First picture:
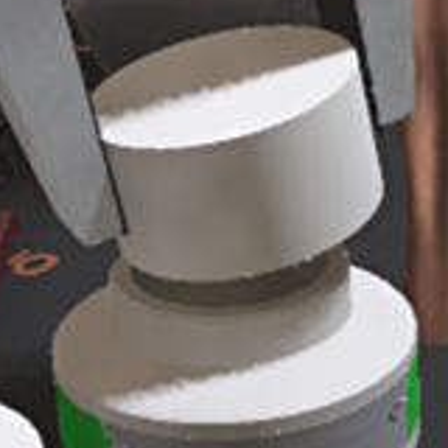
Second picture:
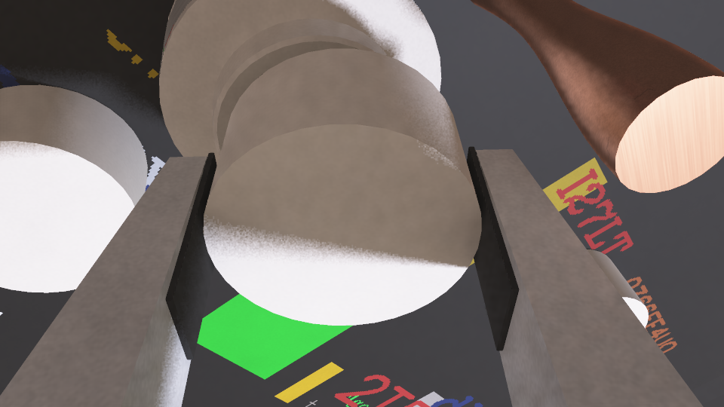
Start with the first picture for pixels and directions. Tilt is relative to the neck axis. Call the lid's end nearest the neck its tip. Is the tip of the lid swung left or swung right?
It's swung right.
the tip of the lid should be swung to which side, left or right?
left
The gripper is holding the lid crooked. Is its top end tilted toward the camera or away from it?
toward
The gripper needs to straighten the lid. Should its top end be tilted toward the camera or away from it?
away
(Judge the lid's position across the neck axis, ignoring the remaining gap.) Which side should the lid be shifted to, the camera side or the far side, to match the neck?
The camera side, 1.2 mm.
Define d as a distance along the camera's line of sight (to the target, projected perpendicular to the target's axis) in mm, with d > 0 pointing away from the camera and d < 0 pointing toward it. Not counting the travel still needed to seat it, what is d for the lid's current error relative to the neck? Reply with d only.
1.2
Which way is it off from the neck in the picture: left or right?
Right
